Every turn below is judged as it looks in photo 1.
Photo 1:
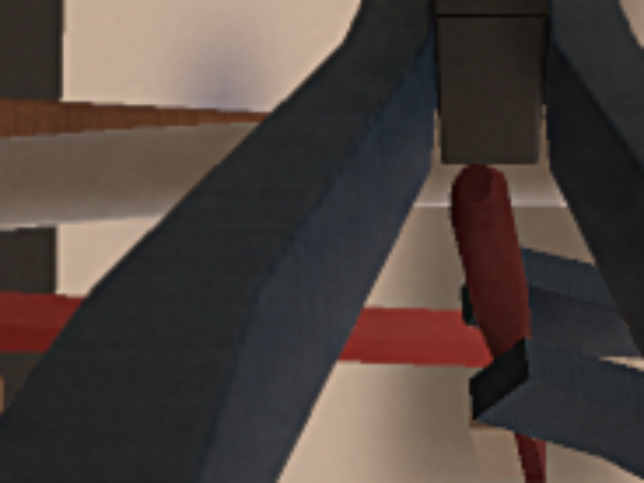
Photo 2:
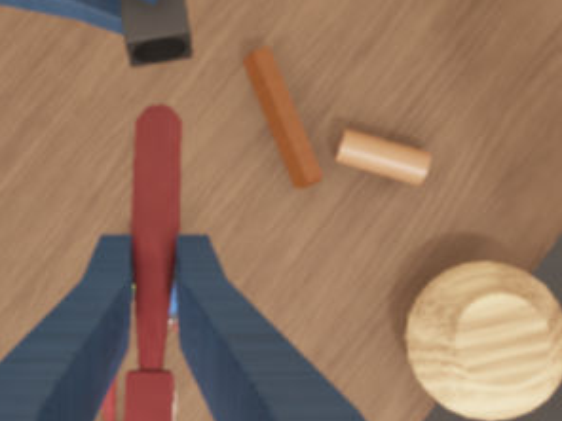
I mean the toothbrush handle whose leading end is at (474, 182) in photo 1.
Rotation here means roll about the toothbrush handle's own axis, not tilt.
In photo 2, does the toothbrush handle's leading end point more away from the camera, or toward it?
away
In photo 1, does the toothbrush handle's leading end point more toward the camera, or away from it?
toward
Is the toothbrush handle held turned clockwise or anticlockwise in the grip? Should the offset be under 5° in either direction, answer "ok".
clockwise
